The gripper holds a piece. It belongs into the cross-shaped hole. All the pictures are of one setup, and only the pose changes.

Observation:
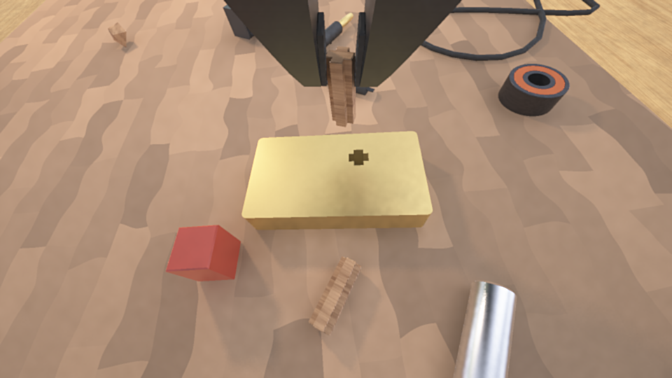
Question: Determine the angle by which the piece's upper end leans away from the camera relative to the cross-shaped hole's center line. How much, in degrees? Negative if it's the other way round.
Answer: 0
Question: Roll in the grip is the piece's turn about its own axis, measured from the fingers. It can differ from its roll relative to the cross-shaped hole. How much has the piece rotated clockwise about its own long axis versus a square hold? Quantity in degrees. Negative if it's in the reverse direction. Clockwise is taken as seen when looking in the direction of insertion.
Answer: 16
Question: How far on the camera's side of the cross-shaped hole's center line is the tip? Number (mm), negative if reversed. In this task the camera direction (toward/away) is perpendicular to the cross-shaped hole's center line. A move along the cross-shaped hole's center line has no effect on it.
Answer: -5
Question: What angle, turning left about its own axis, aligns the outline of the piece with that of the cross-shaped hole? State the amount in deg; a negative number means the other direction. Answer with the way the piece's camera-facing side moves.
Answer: -16
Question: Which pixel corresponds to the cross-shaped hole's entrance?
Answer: [358, 157]
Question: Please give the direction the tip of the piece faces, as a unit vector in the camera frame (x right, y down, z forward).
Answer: [0.08, 0.50, 0.86]
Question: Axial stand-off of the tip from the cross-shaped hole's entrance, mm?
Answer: 22 mm

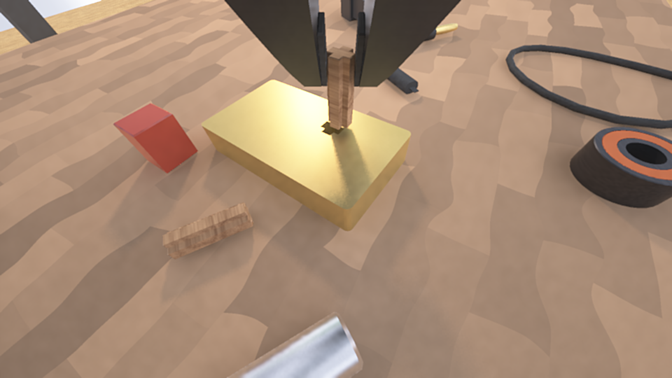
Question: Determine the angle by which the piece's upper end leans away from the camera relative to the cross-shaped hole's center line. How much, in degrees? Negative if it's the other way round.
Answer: -2
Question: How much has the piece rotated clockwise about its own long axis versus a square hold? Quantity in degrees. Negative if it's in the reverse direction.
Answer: 31
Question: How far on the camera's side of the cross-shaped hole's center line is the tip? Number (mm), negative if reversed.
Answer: 0
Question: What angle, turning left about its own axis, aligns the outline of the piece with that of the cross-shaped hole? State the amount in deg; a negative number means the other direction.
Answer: 4
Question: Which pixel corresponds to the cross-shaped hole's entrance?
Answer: [332, 127]
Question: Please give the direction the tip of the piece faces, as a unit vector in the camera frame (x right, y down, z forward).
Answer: [0.00, 0.59, 0.81]
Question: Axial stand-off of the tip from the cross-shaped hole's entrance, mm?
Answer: 3 mm

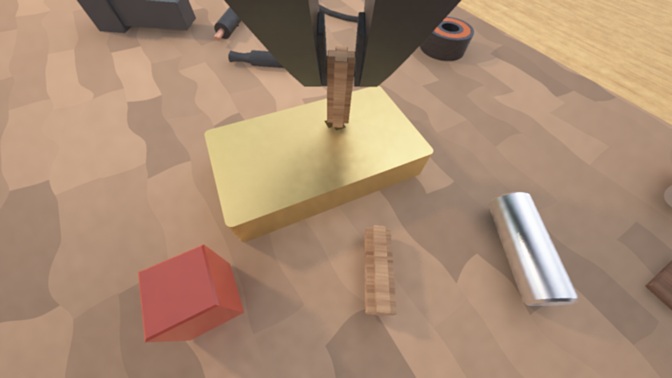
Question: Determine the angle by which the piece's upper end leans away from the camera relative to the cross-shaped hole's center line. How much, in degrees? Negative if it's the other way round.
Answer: 0
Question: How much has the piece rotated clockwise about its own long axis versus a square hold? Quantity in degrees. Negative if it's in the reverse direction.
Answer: 1
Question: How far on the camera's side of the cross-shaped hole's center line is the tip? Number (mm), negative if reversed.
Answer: 1
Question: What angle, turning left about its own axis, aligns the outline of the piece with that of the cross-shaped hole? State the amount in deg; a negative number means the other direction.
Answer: -26
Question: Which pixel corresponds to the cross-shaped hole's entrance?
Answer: [336, 121]
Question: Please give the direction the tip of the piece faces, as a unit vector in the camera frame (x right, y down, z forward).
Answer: [-0.04, 0.52, 0.85]
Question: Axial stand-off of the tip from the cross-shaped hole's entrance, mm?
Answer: 2 mm

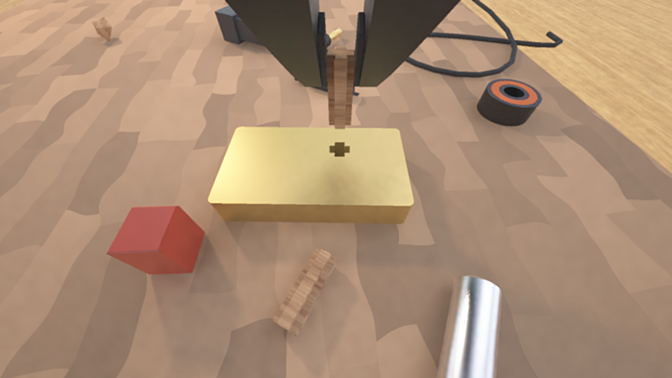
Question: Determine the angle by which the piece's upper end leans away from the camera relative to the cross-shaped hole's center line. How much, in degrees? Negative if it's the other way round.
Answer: 0
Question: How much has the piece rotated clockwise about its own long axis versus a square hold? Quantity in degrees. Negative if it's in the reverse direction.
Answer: 0
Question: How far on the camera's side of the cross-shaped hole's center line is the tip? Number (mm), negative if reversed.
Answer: 0
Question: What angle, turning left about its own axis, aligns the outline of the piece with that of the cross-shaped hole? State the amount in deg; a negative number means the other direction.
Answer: 0
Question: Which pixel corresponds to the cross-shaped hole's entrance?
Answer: [339, 149]
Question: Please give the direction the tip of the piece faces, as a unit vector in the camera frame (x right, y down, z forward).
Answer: [0.00, 0.59, 0.81]
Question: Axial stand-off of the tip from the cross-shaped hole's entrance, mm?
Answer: 17 mm
